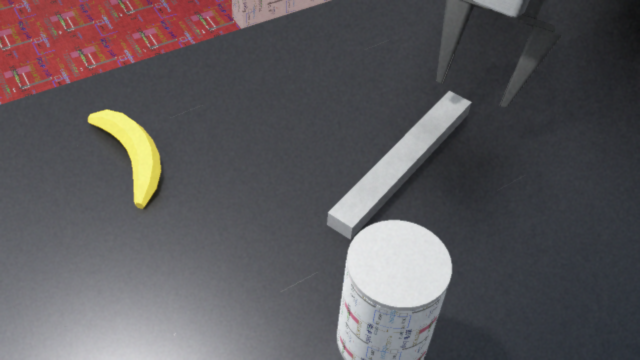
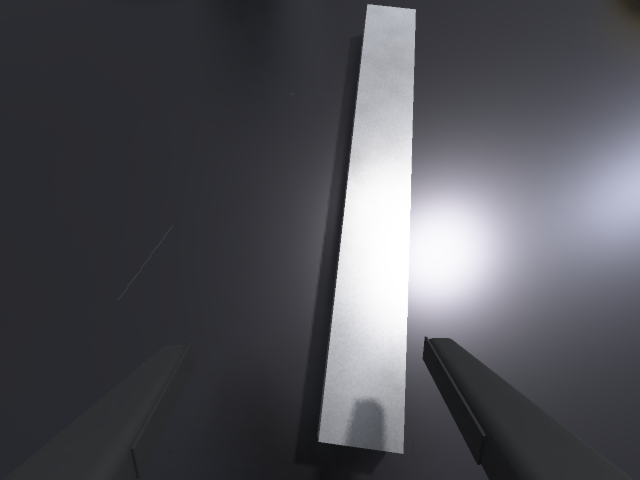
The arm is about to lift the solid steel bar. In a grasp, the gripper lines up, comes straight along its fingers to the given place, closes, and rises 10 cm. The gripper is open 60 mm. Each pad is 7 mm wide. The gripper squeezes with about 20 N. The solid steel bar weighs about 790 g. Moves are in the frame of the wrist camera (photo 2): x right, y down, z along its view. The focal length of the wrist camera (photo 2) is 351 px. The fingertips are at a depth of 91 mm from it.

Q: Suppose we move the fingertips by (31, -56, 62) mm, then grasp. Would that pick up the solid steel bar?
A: Yes.

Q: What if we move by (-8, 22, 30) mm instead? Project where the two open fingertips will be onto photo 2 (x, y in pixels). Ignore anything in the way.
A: (201, 391) and (375, 385)

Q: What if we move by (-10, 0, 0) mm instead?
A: (155, 354) and (386, 347)

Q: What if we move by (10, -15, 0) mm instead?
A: (232, 296) and (461, 290)

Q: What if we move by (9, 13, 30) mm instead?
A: (251, 362) and (423, 357)

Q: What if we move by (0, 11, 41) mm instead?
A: (233, 347) and (391, 342)
